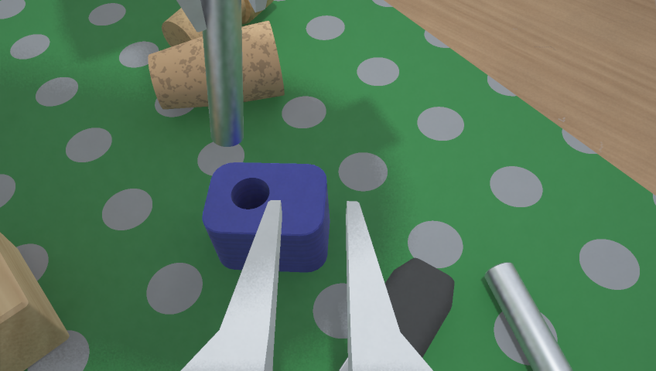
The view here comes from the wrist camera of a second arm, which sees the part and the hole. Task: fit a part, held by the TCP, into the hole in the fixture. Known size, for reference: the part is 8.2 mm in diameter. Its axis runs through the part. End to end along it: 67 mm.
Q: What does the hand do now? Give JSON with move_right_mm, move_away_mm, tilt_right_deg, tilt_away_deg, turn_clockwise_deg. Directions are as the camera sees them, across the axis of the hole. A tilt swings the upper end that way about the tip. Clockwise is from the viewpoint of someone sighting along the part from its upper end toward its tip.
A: {"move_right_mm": 1.6, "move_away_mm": -8.7, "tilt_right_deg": -10, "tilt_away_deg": -2, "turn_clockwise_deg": 0}
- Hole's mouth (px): (250, 193)
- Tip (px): (227, 136)
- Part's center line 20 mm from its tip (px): (224, 72)
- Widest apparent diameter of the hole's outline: 39 px
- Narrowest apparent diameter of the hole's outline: 31 px
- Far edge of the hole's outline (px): (245, 178)
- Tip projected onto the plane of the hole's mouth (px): (237, 170)
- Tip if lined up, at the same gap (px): (240, 160)
